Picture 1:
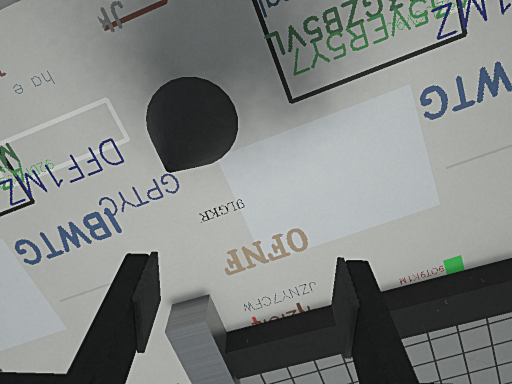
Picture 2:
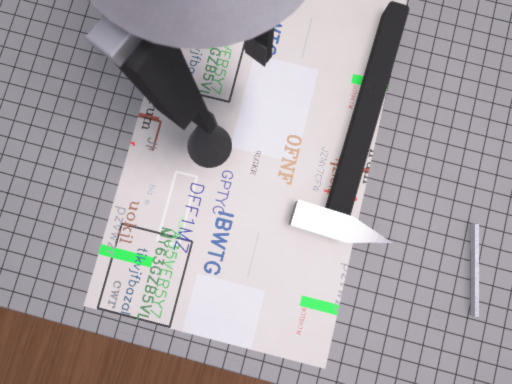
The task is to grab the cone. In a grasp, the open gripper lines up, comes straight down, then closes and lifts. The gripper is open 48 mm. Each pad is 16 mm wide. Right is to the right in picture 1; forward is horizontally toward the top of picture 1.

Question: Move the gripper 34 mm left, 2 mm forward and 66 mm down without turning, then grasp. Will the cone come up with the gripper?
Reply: No.
